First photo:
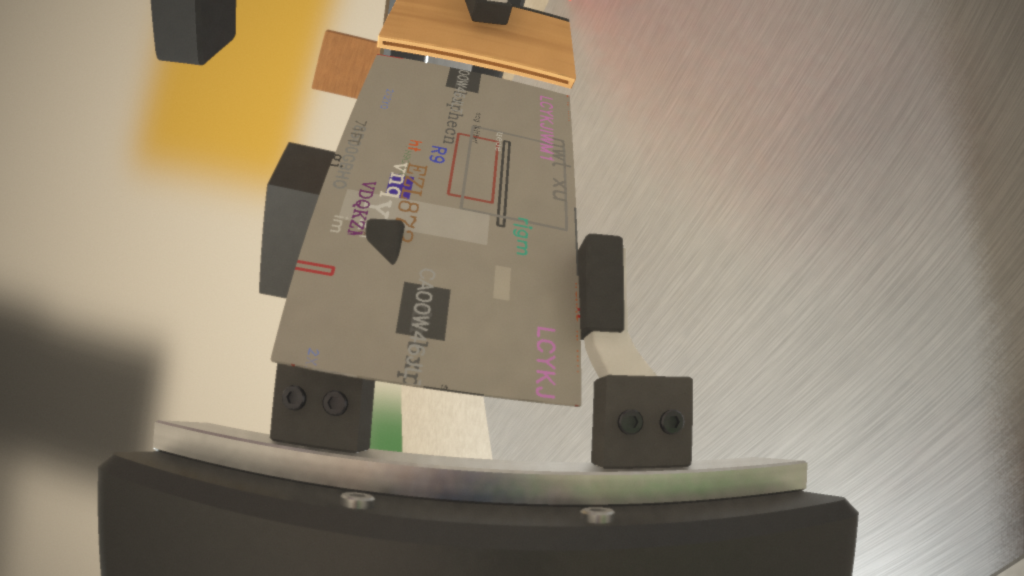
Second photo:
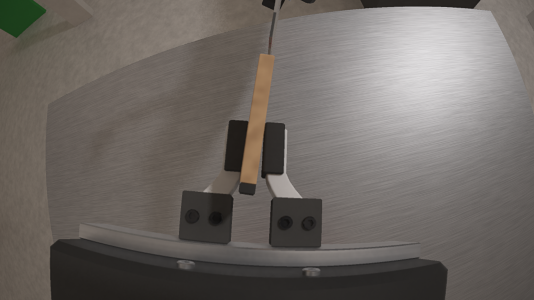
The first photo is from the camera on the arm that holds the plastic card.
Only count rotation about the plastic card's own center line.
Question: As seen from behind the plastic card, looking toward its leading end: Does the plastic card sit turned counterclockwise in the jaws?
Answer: No
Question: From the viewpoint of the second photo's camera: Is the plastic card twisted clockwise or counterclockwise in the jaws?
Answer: Counterclockwise
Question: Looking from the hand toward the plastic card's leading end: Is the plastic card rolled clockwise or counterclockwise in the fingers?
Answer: Clockwise
